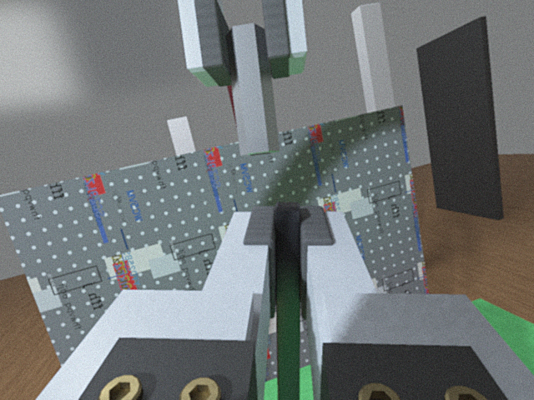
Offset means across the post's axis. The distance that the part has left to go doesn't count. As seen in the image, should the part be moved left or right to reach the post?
Right
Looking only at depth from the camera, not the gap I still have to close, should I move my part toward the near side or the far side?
Toward the near side.
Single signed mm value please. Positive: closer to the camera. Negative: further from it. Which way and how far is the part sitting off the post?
-31.6
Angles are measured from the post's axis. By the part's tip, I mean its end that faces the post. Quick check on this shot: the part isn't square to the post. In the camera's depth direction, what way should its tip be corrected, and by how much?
Away from the camera, 9°
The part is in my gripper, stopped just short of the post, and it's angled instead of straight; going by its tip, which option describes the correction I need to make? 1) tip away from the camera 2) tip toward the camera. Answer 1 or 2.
1
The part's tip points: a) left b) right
b
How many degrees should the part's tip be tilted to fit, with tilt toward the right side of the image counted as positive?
-6°
